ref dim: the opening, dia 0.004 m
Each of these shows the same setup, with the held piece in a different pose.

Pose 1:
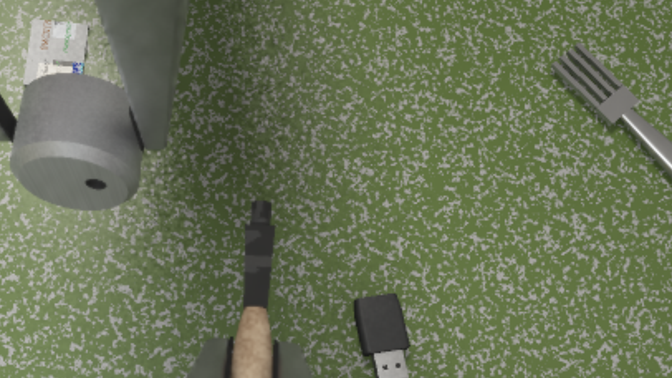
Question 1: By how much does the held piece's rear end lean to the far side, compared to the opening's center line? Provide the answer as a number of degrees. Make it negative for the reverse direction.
9
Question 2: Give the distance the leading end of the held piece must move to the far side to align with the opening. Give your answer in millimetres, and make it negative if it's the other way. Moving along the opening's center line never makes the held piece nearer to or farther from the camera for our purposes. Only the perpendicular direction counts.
5
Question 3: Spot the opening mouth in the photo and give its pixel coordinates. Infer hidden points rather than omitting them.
[95, 184]
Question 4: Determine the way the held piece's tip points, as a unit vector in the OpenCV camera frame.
[0.06, -0.98, 0.17]
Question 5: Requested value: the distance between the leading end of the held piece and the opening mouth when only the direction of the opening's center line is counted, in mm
3

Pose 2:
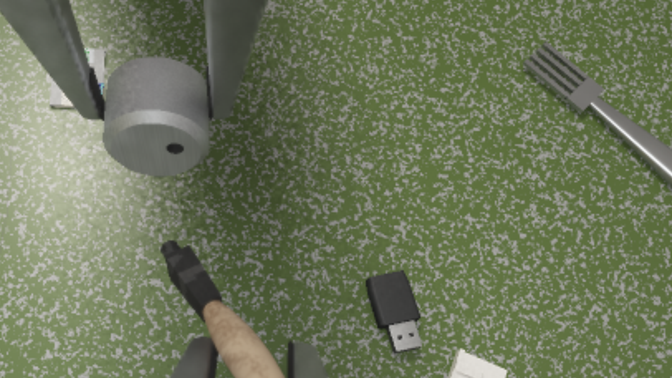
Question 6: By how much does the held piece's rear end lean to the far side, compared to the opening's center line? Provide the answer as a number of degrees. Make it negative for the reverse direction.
-25
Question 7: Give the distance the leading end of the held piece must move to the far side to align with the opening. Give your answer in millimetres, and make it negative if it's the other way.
6
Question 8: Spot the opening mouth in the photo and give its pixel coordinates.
[175, 148]
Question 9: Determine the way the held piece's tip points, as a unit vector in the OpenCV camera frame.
[-0.47, -0.64, 0.61]
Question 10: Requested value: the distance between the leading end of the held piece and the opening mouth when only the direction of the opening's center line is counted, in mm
28

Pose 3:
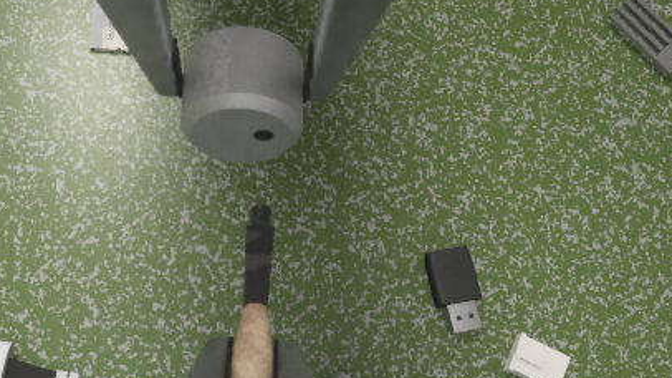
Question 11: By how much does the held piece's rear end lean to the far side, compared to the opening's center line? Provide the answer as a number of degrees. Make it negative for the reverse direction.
-3
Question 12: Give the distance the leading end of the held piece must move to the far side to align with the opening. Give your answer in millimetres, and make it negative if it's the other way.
0
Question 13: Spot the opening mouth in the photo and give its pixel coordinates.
[263, 135]
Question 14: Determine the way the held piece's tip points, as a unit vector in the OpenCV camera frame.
[0.06, -0.95, 0.32]
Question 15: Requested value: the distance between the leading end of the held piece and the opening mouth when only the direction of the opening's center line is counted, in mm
16

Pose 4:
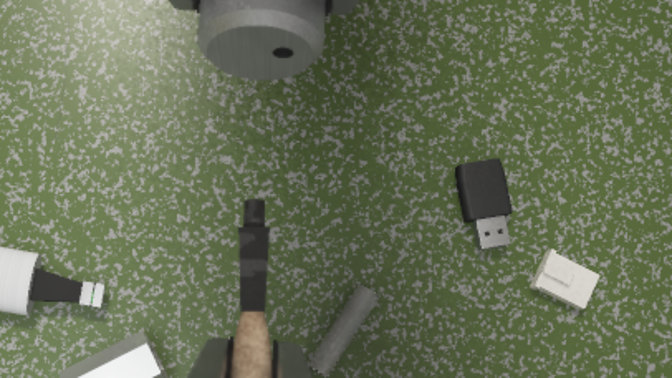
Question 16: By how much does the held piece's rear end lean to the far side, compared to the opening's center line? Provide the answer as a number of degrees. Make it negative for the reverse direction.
7
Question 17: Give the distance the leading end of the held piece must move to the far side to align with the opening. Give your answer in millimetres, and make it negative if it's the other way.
4
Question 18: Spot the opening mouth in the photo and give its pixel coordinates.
[282, 53]
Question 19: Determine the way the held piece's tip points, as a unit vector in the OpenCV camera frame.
[0.02, -1.00, 0.01]
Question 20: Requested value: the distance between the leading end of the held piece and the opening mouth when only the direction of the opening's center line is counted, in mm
30

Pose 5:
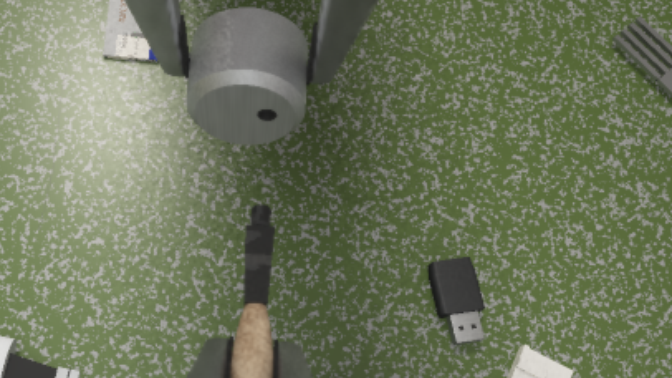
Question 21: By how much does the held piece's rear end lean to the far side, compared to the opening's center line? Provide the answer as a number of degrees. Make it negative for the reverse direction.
0
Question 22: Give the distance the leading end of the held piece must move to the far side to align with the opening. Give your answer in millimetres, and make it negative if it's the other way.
0
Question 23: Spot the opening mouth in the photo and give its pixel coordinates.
[266, 115]
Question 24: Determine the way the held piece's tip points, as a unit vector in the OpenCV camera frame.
[0.06, -0.95, 0.32]
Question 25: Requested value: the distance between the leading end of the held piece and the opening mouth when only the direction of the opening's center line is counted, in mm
21

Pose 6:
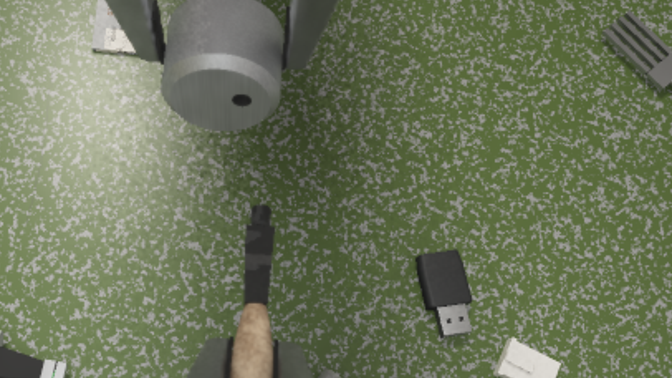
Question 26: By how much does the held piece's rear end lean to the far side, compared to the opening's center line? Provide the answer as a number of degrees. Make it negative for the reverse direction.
0
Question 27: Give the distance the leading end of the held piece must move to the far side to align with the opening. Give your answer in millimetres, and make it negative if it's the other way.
-1
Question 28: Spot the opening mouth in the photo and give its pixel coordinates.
[241, 100]
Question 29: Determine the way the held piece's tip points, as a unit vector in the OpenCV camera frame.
[0.06, -0.95, 0.32]
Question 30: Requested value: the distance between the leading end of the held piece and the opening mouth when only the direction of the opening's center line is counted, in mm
23

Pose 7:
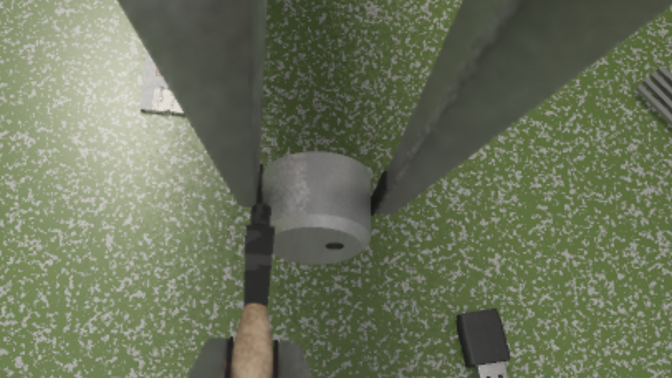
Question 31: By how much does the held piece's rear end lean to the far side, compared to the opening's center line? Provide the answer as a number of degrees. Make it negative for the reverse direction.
0
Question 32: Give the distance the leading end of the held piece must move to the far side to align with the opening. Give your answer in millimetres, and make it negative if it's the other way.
20
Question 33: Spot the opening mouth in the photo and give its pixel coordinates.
[334, 246]
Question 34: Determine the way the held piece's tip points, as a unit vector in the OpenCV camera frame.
[0.06, -0.95, 0.29]
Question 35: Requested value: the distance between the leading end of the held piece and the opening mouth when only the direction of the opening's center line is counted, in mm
1

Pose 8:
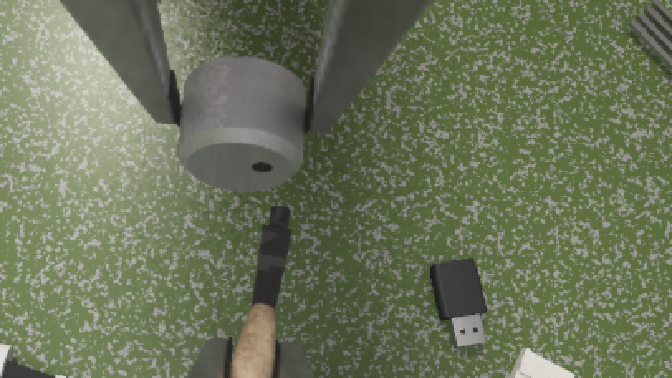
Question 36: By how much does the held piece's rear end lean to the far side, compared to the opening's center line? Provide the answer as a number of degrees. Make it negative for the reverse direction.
-3
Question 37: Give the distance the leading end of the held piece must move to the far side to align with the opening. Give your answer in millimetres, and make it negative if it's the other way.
-1
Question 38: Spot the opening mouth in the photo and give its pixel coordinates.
[262, 167]
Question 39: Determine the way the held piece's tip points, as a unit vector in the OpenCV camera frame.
[0.18, -0.94, 0.29]
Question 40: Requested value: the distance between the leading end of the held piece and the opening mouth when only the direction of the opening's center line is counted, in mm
8
